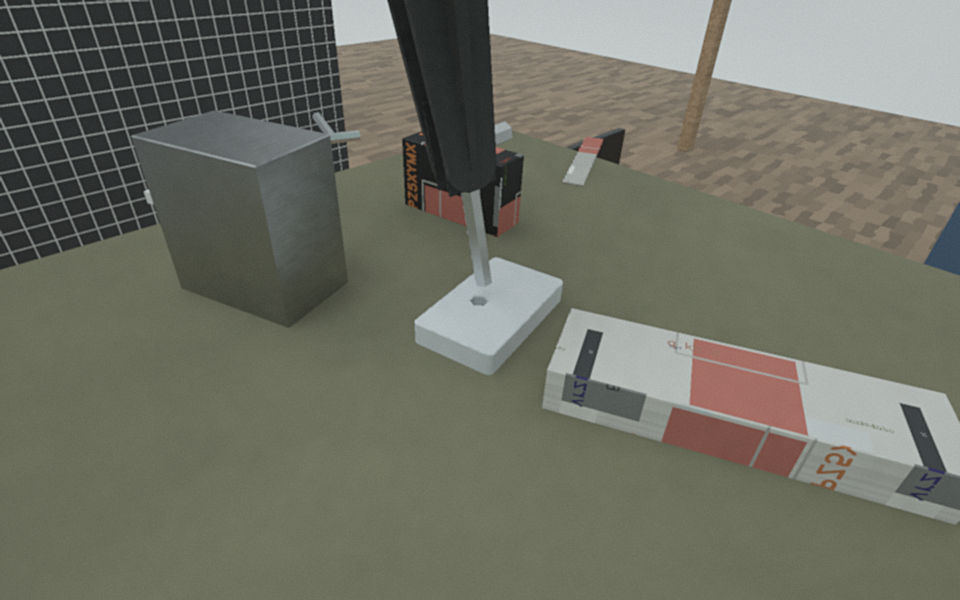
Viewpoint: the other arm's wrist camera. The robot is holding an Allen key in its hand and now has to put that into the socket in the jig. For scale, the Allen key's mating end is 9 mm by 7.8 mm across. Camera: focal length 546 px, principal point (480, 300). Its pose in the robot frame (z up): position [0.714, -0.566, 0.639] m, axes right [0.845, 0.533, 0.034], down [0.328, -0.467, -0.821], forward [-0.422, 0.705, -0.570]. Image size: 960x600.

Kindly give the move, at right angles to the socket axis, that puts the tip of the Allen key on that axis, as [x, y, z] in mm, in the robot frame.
[-0.2, -3.8, 0.0]

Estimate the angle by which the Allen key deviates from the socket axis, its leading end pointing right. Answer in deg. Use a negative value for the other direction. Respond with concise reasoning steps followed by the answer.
Leading end at (483, 282)
30 mm back along its center line: (475, 229)
If it were straight, that would be at (486, 228)
The difference has a component of 10.6 px left
At about 2.15 px/mm, that's 10.6 / 2.15 = 4.9 mm
Its tail end leans asin(4.9 / 30) = 9° that way, so its leading end points right
Final answer: 9

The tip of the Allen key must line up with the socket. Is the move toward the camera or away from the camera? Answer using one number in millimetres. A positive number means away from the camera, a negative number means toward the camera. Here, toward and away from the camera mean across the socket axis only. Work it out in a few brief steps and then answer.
Leading end at (483, 282), socket at (478, 300)
Gap along the axis ≈ 8.4 mm
Pushed straight in, it lands at (483, 296)
Its miss has a component of 3.5 px away from the camera
Scale that way ≈ 1.13 px/mm
Offset = 3.5 / 1.13 = 3.1 mm
Final answer: -3.1

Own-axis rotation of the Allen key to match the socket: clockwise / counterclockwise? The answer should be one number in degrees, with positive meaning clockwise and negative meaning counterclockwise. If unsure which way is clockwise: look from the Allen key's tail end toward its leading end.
-20

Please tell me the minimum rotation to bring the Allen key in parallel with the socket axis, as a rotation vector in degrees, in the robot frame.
[-5, 8, 0]
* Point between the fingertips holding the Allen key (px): (467, 185)
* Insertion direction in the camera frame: [-0.03, 0.82, 0.57]
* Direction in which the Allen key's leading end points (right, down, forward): [0.13, 0.81, 0.57]
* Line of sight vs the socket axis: 55°
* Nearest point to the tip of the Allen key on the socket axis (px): (479, 286)
